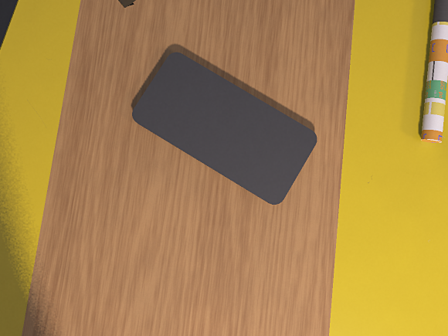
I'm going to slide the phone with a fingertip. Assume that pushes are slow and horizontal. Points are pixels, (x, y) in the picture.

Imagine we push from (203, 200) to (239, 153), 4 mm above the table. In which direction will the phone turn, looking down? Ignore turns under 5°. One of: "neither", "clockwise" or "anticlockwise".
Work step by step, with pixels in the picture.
In the picture, it goes mostly up.
The center of mass is at (224, 127).
The push's line passes right of the center of mass.
Pushing up, right of the center of mass, turns it counterclockwise.
Answer: anticlockwise
